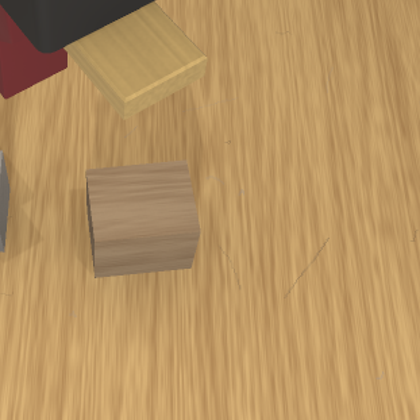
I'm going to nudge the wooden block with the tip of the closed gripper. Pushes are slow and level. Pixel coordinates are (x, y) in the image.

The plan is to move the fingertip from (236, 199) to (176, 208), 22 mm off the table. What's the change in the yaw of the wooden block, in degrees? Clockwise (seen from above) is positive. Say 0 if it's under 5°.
0
